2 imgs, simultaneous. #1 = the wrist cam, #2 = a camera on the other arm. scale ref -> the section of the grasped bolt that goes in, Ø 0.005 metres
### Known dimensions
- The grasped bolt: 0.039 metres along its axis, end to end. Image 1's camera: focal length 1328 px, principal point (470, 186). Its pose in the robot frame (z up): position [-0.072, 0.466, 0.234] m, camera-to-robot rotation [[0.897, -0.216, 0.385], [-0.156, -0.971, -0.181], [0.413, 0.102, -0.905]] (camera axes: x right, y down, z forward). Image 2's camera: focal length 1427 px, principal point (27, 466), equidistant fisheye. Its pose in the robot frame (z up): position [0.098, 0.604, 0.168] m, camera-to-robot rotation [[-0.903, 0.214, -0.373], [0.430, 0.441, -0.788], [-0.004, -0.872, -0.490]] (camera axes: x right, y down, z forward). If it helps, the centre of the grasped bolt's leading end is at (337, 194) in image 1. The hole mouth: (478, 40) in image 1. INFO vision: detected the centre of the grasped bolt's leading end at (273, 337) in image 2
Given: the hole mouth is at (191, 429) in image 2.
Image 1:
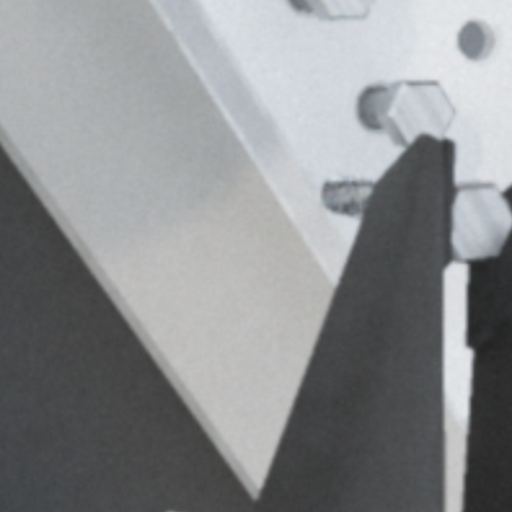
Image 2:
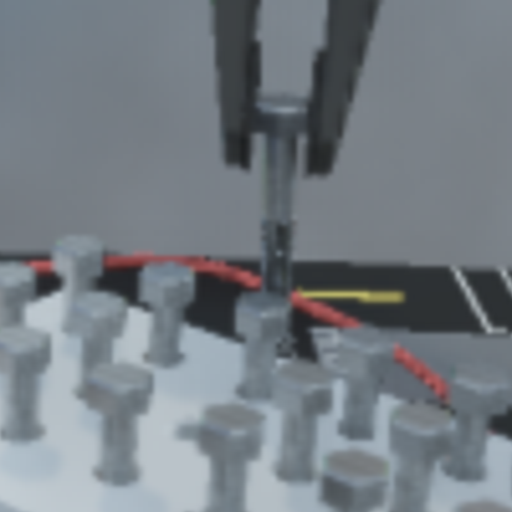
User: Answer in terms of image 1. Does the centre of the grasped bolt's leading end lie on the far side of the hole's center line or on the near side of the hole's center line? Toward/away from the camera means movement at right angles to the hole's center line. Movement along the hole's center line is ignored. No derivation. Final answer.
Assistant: Near side

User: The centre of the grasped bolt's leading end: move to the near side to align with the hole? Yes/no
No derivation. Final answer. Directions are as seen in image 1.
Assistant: No

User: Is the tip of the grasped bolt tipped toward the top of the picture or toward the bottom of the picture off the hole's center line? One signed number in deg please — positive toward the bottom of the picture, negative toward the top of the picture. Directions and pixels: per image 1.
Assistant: 2

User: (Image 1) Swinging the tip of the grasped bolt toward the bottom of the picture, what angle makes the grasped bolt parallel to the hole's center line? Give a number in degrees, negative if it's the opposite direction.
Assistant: -2

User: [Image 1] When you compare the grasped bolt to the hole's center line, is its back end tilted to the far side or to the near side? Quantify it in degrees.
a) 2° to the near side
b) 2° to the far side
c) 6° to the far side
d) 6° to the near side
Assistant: b

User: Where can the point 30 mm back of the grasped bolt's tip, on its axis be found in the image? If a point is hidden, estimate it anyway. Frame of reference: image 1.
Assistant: (442, 215)

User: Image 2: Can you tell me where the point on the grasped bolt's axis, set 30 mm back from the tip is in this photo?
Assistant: (280, 155)

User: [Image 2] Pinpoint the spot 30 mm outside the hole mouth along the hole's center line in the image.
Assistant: (202, 229)

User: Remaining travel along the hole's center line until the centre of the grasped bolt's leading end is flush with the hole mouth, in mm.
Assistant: 3.6 mm

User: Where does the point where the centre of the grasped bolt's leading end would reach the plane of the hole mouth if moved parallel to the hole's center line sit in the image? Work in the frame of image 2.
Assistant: (271, 358)

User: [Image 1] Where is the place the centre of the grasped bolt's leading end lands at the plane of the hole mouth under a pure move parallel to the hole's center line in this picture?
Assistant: (328, 191)

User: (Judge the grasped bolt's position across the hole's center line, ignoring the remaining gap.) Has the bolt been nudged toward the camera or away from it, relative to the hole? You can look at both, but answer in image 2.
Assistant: Away from it
